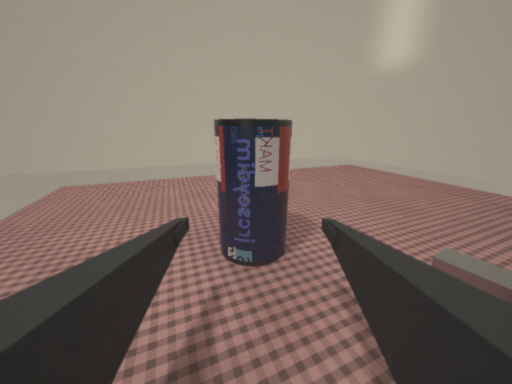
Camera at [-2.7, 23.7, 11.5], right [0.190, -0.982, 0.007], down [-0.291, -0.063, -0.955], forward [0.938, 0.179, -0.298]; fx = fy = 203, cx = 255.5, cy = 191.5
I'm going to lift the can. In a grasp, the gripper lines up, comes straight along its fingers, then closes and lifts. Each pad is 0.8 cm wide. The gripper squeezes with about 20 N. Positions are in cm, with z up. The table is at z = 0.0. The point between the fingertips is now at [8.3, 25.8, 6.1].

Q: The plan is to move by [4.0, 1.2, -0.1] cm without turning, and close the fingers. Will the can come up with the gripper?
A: No

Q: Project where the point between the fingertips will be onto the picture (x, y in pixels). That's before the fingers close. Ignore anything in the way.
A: [250, 200]
